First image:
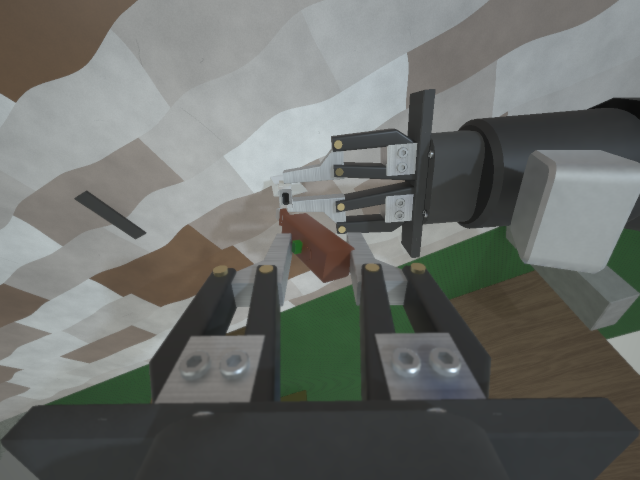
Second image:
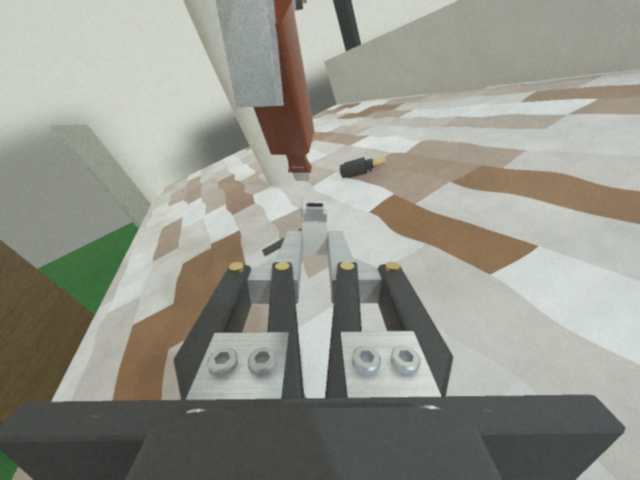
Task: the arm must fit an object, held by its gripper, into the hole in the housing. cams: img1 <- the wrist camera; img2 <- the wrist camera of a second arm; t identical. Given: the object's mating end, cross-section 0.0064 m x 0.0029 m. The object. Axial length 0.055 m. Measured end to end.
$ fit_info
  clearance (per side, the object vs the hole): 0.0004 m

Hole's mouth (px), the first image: [285, 198]
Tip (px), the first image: [278, 213]
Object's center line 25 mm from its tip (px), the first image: [301, 232]
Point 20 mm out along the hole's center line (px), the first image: [286, 209]
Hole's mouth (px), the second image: [314, 204]
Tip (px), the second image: [302, 178]
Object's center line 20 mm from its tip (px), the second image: [291, 137]
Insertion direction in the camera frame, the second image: [0.00, 0.82, 0.57]
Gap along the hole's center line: 9.6 mm
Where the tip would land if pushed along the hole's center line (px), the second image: [303, 199]
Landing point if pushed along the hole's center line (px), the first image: [278, 208]
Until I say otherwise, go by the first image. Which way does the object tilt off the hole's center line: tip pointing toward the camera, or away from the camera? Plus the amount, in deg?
4.8° toward
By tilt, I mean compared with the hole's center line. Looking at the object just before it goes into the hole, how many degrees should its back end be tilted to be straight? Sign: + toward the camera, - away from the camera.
+4.8°
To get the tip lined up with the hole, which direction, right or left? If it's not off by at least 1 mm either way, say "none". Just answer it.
Right
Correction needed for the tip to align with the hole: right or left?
Right
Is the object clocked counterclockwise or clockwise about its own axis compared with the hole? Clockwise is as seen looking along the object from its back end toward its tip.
Clockwise
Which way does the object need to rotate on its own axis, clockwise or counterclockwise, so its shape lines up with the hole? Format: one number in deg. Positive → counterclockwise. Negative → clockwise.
+7.6
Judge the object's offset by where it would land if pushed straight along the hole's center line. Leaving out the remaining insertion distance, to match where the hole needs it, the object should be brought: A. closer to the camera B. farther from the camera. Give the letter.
A
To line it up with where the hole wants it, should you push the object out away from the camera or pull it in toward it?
Pull in
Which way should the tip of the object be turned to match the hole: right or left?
Right
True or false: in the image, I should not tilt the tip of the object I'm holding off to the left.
True
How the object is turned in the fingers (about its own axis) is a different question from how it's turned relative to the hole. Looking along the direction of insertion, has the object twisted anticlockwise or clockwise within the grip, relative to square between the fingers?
clockwise
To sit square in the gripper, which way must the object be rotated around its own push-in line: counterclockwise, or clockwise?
It must be rotated counterclockwise, by 10.0 degrees.
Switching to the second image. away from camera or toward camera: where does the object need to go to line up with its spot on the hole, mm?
toward camera, 5.0 mm
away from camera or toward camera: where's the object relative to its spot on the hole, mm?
away from camera, 5.0 mm
